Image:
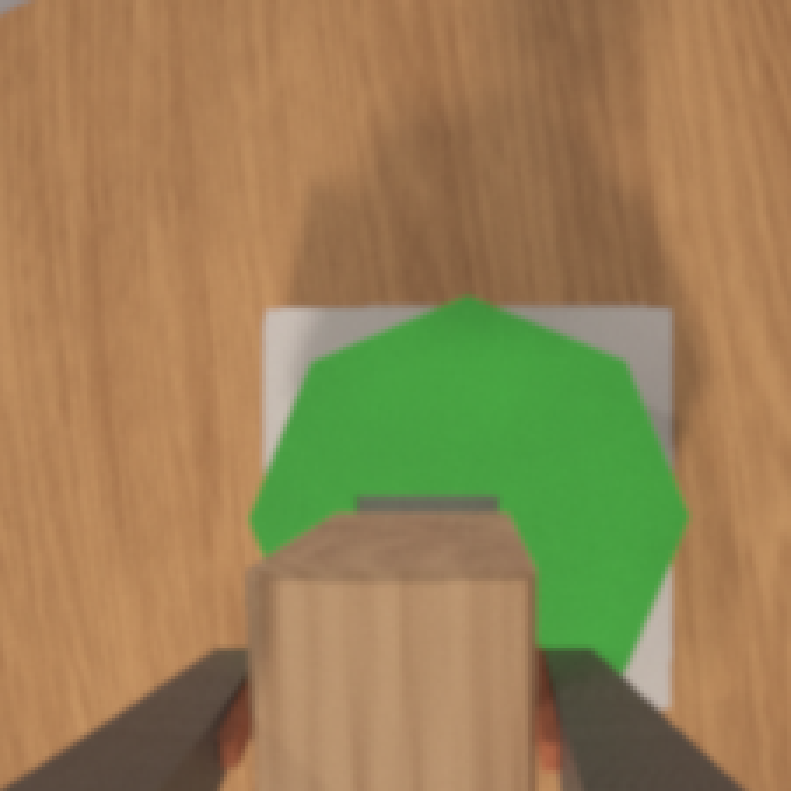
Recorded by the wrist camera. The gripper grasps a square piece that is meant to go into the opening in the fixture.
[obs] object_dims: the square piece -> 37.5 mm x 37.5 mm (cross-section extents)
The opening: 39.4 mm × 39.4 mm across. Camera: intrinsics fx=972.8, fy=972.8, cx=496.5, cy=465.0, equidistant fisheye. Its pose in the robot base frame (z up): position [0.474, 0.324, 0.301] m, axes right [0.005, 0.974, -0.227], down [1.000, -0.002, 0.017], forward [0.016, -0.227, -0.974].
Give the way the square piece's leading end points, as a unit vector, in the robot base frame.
[-0.02, -0.26, -0.97]
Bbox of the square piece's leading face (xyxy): [342, 517, 503, 674]
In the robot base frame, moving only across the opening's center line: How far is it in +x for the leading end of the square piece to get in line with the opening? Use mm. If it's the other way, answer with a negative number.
0
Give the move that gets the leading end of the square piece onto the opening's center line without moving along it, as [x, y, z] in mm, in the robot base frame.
[-0.4, -1.0, 0.3]
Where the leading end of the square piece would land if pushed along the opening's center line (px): (432, 568)
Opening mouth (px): (428, 567)
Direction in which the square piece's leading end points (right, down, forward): [-0.03, -0.04, 1.00]
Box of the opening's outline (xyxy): [355, 494, 500, 638]
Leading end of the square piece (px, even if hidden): (423, 597)
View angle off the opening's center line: 7.3°
